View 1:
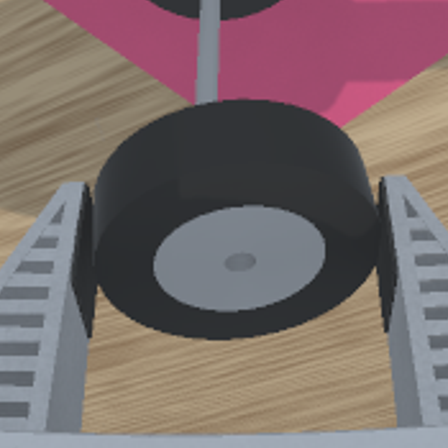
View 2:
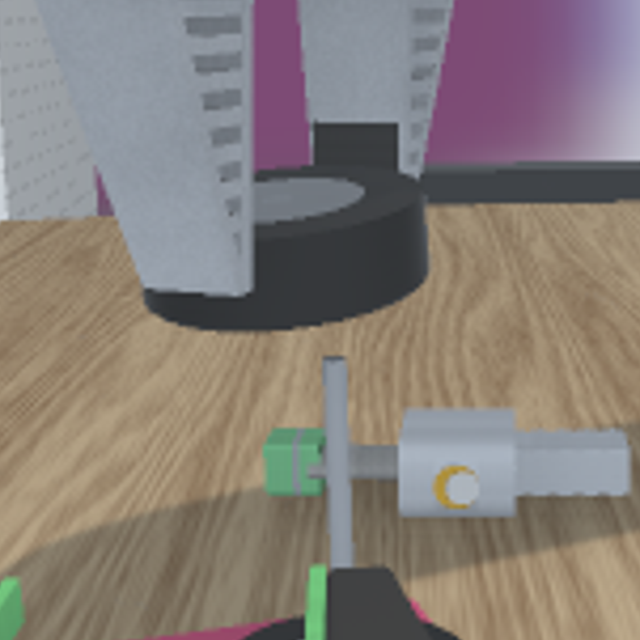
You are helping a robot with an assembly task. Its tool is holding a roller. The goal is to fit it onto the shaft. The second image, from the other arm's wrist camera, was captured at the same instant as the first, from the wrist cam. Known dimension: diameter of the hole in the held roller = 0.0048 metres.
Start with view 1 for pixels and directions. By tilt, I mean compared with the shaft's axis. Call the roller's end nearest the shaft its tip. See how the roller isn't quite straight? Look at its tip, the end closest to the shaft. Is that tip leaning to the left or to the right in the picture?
Left
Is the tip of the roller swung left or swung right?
It's swung left.
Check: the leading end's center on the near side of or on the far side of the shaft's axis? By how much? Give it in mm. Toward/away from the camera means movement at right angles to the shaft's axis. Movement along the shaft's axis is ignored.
5.3 mm to the far side
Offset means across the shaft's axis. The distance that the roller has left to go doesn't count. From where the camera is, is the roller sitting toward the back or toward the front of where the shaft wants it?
back
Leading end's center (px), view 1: (230,196)
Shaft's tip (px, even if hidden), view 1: (205,118)
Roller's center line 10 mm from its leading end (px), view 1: (237,245)
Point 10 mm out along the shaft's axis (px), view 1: (204,163)
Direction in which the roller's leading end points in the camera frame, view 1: [-0.15, -0.66, 0.73]
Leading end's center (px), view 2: (286,284)
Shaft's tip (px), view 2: (334,358)
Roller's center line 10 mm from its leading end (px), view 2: (279,220)
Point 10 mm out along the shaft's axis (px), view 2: (331,294)
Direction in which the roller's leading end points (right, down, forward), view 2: [0.08, 0.93, 0.37]
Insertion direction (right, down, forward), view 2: [0.03, 0.96, 0.28]
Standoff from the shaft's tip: 12.0 mm
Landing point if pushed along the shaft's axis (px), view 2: (290,361)
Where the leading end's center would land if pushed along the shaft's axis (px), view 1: (230,141)
